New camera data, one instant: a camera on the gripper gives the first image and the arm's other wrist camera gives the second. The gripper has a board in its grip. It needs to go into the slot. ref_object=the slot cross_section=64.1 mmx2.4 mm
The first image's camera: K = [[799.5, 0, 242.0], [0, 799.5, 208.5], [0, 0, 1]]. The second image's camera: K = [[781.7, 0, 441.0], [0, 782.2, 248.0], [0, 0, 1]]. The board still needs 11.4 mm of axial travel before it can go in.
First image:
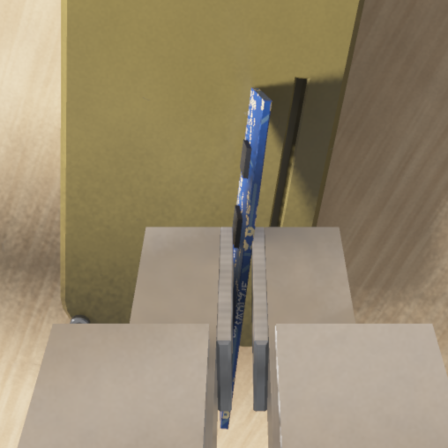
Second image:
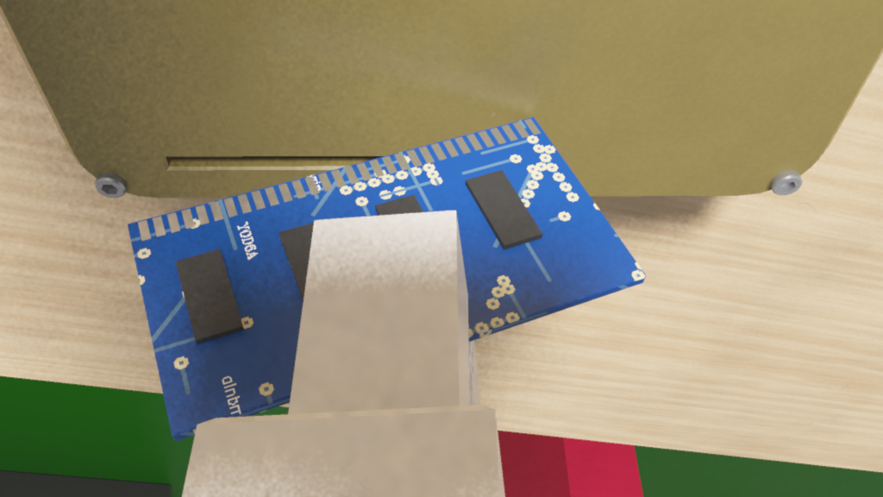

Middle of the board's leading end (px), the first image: (237, 228)
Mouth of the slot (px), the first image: (279, 202)
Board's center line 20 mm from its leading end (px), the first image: (241, 251)
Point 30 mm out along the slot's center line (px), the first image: (288, 281)
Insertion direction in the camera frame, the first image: [-0.02, -0.55, 0.84]
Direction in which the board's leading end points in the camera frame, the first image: [-0.05, -0.21, 0.98]
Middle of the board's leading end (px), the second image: (344, 169)
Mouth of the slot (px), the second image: (357, 163)
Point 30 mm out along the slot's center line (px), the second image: (348, 311)
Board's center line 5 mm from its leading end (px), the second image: (355, 192)
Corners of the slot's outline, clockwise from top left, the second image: (166, 158), (543, 157), (541, 167), (170, 168)
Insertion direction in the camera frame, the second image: [-0.02, -0.79, 0.61]
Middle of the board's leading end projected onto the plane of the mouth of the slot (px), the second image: (348, 117)
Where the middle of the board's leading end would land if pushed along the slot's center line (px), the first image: (236, 201)

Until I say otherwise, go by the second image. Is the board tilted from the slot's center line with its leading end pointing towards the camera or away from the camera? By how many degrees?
4° away

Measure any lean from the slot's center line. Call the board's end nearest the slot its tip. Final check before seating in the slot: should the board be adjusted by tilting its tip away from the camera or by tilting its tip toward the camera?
It should be adjusted by tilting its tip 4° toward the camera.

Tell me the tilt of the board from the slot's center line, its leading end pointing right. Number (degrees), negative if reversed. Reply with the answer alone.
-21

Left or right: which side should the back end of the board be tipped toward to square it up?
Left

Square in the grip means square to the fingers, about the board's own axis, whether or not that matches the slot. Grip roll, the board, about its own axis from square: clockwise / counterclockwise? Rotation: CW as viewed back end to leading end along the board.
Clockwise

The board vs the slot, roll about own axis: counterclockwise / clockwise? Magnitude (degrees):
1° clockwise

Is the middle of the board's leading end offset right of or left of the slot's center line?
Left

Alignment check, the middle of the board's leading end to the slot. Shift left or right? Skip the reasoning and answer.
Right

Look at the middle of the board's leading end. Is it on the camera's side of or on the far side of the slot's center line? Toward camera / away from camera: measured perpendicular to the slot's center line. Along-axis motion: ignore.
Camera's side

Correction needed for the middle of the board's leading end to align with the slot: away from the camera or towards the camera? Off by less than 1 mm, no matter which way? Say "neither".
Away

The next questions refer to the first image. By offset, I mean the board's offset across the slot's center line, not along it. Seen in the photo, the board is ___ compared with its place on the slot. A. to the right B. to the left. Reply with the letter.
B

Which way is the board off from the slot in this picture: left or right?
left
